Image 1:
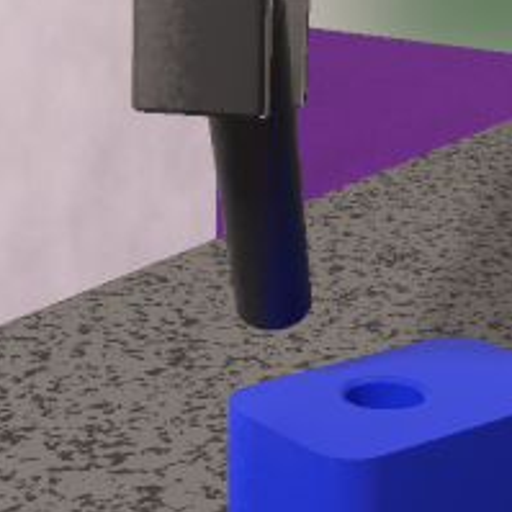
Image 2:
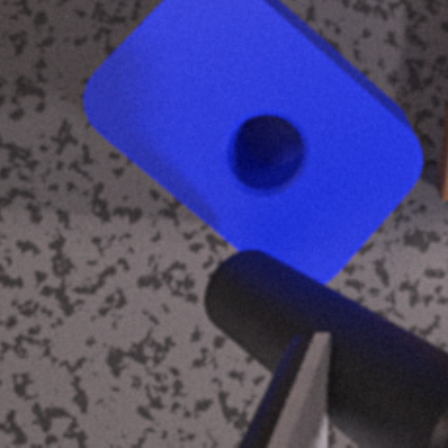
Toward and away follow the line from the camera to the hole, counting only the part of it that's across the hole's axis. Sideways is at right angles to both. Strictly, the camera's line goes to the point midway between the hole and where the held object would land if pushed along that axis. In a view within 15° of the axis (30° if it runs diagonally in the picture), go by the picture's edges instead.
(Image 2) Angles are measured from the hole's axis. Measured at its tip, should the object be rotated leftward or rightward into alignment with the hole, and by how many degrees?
Rightward, 26°
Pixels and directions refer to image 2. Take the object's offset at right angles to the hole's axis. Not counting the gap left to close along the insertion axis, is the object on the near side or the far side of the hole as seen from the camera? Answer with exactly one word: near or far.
far
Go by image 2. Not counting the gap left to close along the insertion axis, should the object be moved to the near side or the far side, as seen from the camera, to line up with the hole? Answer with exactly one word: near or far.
near
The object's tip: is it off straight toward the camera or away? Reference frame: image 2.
Away, by 15°.
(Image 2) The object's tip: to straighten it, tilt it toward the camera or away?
Toward, by 15°.
